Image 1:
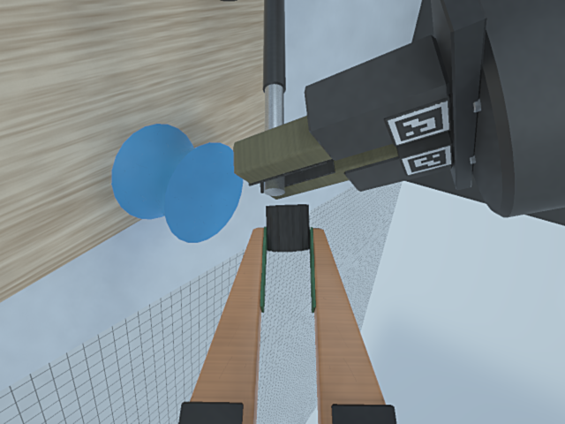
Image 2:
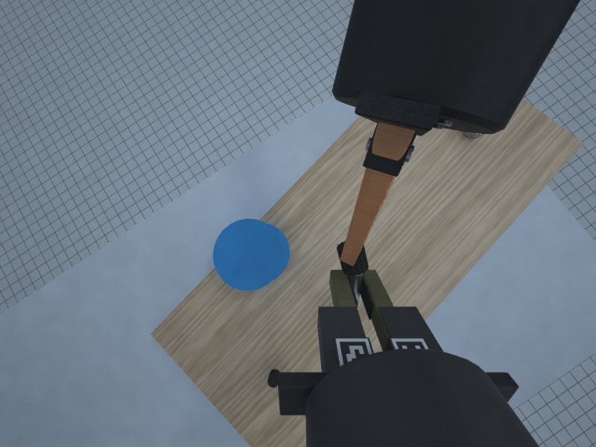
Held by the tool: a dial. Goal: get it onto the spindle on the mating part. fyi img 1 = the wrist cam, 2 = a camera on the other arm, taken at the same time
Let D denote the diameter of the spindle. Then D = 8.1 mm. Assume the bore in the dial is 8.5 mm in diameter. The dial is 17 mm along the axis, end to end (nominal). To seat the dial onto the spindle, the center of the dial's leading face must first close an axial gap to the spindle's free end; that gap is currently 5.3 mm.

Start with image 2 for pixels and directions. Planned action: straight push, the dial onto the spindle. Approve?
No. Tilt the dial's tail end 18° right, pivoting on its leading end. Move the dial 0.8 mm right and 4.7 mm away from the camera. Then guide it straight on.
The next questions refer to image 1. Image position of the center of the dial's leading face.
(287, 205)
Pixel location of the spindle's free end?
(274, 192)
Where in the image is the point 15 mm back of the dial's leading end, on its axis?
(288, 244)
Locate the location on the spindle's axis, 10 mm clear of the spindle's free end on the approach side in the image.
(274, 217)
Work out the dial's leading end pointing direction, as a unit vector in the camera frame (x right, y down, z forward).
[-0.04, -1.00, 0.01]
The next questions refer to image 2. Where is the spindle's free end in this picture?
(356, 272)
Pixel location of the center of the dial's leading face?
(355, 268)
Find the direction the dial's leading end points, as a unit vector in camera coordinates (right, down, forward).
[0.28, 0.93, 0.25]
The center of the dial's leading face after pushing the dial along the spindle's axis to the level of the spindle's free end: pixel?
(354, 276)
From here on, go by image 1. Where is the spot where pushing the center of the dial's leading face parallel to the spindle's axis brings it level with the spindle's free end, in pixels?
(286, 192)
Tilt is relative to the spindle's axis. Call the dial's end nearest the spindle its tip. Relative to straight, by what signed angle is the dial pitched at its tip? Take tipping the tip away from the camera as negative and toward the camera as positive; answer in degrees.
+18°
